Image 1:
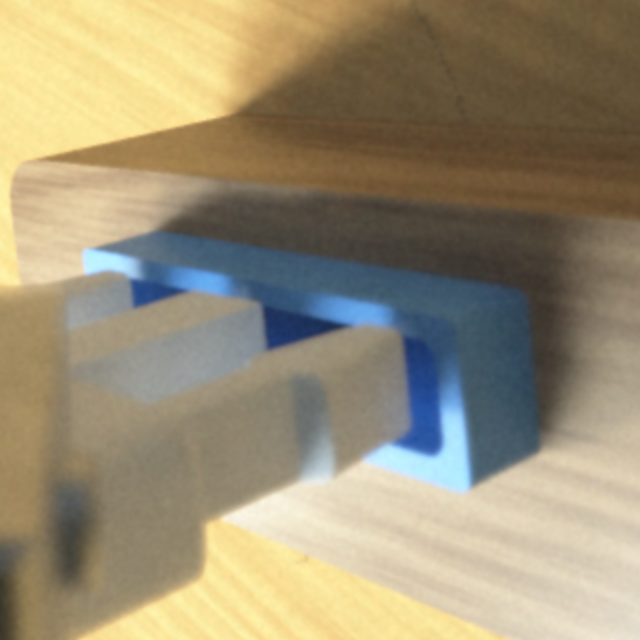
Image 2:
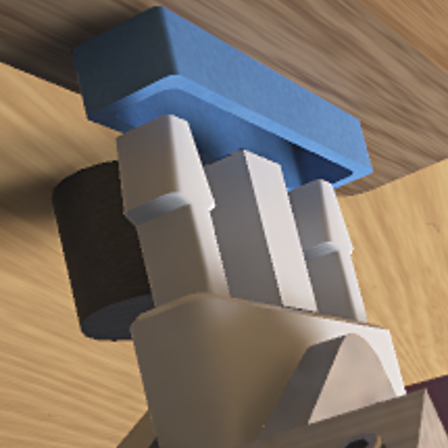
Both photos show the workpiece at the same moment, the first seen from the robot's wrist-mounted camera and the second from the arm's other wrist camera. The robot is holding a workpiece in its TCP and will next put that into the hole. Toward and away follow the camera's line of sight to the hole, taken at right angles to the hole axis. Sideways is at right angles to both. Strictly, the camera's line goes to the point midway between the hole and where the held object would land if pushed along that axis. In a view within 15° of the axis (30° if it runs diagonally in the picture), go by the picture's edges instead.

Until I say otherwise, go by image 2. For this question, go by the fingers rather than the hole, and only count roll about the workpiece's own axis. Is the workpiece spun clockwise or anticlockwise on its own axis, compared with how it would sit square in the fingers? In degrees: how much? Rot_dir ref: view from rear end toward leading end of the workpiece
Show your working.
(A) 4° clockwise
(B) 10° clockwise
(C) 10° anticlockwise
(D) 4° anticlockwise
Across its leading end, its midline runs from (212,175) to (261,153)
Square in the fingers, that would run from (209,174) to (264,154)
So it's rolled about 10° anticlockwise
Answer: C

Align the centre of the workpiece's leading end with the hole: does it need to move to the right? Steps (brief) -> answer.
Leading end at (236,164), hole at (250,148)
Gap along the axis ≈ 1.8 mm
Pushed straight in, it lands at (233,151)
Its miss has a component of 17.5 px to the left
Scale that way ≈ 8.47 px/mm
Offset = 17.5 / 8.47 = 2.1 mm
Answer: yes

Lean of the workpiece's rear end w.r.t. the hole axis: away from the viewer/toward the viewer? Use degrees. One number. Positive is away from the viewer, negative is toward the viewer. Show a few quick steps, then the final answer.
If it were straight, the workpiece would be seen about 67° from end-on
It's seen about 67° from end-on
Its rear end leans 67 - 67 = 0°
Answer: 0

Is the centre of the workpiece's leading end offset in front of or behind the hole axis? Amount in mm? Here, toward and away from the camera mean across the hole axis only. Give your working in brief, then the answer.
Image 2: leading end at (236,164), hole at (250,148)
Image 1: leading end at (237,340), hole at (245,352)
Let g be the gap along the axis, d the offset away from image 2's camera, and s the offset to the right in image 2
s ≈ -2.1 mm
In image 2 it looks 1.5 mm out along the axis: 0.92 g + 0.4 d = 1.5
In image 1 it looks -1.0 mm across the axis (down is positive): -0.8 d + 0.6 s = -1.0
Solving: g = 1.8 mm, d = -0.3 mm
Answer: 0.3 mm in front
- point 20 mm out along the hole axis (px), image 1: (31,431)
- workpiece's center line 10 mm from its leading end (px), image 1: (133,377)
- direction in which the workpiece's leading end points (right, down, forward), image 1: [0.80, -0.16, 0.58]
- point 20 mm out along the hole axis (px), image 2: (290,304)
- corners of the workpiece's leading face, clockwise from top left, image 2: (112,138), (167,112), (333,184), (289,203)
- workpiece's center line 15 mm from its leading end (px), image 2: (266,281)
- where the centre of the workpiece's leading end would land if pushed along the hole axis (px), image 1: (254,334)

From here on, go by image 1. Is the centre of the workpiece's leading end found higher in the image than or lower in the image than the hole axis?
higher

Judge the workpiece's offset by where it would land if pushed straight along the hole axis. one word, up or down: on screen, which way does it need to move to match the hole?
down
